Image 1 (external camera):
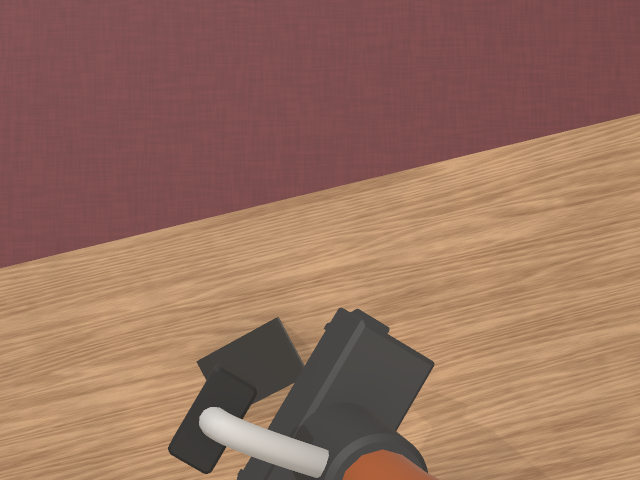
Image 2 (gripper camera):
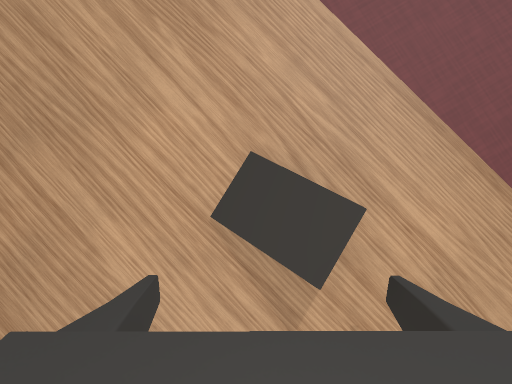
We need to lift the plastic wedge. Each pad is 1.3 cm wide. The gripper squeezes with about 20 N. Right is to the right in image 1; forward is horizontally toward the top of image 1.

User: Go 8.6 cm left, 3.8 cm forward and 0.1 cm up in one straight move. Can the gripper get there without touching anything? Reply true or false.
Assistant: true
